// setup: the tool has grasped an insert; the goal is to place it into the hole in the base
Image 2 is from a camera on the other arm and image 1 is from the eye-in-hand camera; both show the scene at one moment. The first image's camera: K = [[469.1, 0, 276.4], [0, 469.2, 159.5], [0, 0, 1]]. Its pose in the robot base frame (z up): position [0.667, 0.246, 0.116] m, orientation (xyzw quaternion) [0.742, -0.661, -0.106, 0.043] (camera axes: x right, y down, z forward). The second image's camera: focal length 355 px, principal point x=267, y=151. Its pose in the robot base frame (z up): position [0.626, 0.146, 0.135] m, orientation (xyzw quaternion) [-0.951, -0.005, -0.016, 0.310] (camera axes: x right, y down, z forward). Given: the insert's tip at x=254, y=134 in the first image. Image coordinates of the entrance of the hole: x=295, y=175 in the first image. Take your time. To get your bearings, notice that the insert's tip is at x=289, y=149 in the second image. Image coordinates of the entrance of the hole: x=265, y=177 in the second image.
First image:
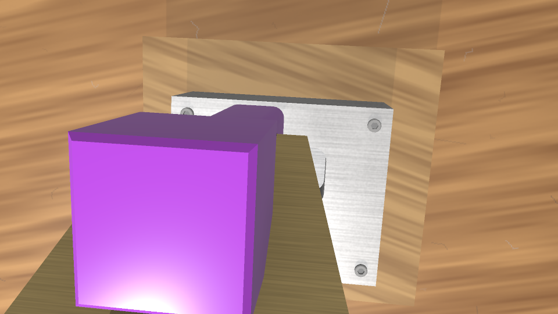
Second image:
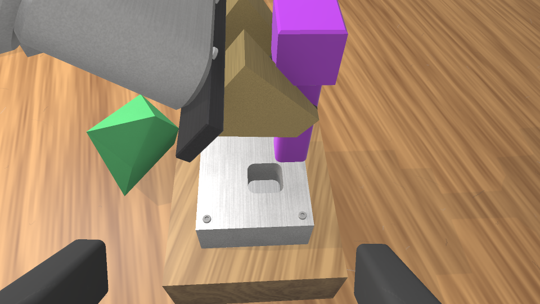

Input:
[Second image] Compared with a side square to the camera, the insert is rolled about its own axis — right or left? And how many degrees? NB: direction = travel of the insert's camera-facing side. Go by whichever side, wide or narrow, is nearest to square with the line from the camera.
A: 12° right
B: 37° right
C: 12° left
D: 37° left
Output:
A

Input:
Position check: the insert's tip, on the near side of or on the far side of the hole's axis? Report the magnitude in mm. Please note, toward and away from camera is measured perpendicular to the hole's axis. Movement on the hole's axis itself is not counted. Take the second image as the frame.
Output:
Far side, 14.9 mm
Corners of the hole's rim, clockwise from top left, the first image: x=267, y=144, x=327, y=148, x=323, y=206, x=264, y=201
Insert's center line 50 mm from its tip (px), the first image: x=218, y=171
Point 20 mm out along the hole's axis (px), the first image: x=291, y=191
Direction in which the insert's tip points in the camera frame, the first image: [0.10, -0.20, 0.97]
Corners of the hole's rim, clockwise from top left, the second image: x=247, y=163, x=281, y=162, x=284, y=192, x=248, y=193
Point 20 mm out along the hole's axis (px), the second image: x=266, y=157
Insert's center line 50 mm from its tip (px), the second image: x=299, y=82
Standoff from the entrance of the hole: 9.0 mm
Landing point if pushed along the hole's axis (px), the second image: x=288, y=158
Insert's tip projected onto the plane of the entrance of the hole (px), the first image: x=258, y=130
